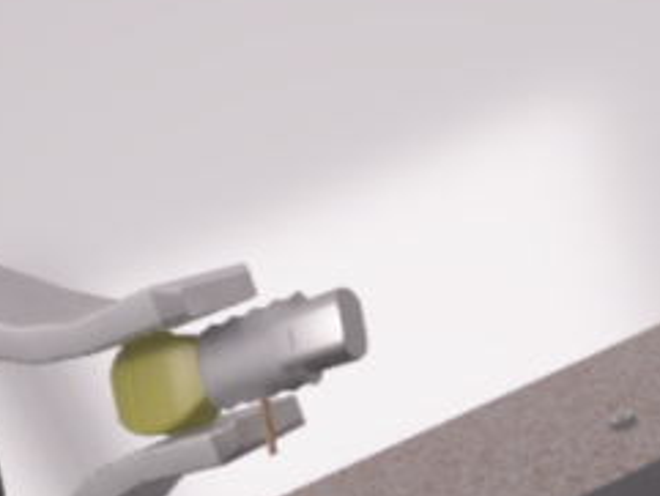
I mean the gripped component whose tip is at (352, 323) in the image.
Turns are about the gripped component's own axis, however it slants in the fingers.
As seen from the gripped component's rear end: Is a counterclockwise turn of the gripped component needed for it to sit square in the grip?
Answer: No
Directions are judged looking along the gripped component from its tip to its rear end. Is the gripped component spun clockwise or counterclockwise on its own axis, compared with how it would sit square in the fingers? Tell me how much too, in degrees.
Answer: Clockwise, 16 degrees
